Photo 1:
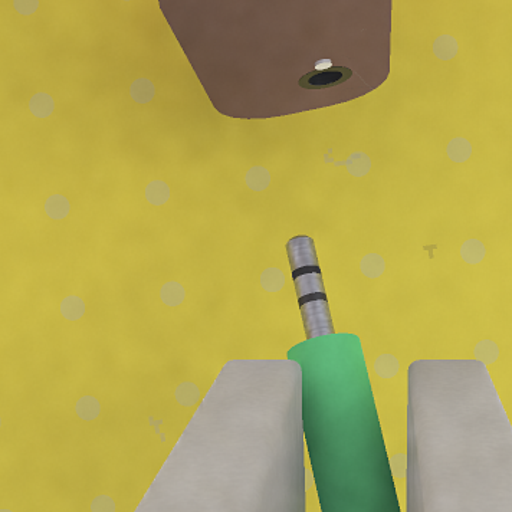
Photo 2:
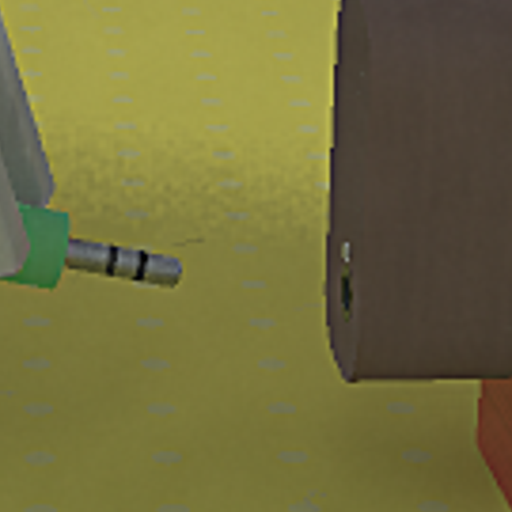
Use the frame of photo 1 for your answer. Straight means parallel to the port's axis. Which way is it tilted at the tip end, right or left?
left
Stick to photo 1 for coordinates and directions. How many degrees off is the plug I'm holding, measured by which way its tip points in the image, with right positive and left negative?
-2°
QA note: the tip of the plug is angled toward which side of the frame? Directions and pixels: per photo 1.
Left
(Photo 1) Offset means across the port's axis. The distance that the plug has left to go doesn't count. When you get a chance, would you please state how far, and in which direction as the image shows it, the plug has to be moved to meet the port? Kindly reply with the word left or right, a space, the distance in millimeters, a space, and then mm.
right 7.1 mm
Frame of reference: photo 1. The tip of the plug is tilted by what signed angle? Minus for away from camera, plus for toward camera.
-13°
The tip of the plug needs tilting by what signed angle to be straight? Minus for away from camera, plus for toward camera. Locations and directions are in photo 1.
+13°
